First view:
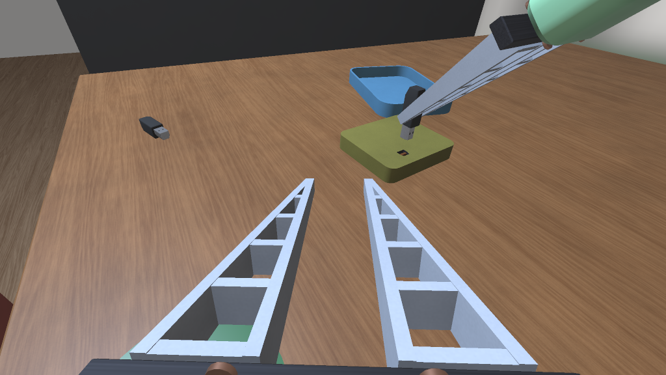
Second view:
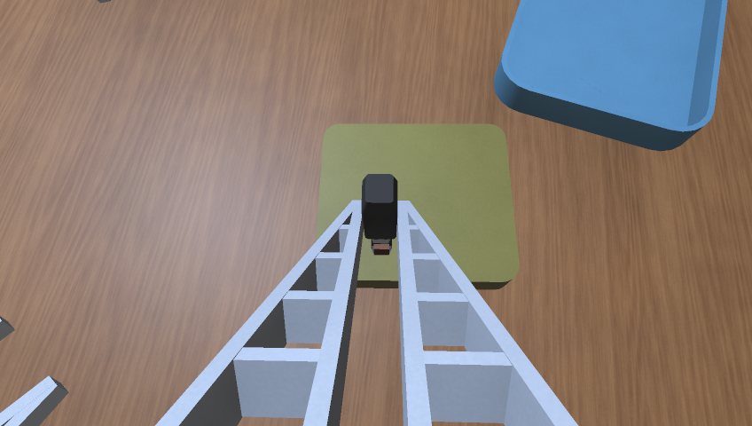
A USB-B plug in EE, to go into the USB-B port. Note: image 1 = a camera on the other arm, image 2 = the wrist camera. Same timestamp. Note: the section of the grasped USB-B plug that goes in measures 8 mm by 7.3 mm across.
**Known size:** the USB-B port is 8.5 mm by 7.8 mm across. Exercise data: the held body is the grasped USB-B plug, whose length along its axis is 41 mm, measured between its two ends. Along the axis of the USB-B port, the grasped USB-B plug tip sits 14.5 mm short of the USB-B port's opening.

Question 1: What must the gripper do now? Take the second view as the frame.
It's lined up and straight, so push it straight in.
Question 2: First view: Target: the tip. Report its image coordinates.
[406, 137]
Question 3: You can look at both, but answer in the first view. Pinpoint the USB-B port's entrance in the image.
[403, 152]
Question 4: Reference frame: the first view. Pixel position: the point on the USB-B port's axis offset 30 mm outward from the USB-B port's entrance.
[410, 119]
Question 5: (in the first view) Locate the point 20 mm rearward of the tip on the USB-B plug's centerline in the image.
[411, 114]
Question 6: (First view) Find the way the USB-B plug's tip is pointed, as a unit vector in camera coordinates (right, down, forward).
[-0.04, 0.79, 0.62]
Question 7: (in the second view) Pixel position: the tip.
[381, 234]
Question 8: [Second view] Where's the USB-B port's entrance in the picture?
[381, 246]
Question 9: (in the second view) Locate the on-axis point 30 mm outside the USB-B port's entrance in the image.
[380, 219]
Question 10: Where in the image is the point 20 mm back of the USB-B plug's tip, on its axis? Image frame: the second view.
[380, 214]
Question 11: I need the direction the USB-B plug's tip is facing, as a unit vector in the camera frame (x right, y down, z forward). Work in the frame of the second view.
[0.03, 0.37, 0.93]
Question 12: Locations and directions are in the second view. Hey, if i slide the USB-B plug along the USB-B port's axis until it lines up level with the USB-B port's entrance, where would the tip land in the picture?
[381, 246]
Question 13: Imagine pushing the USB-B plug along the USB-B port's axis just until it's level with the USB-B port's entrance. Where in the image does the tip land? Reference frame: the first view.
[403, 152]
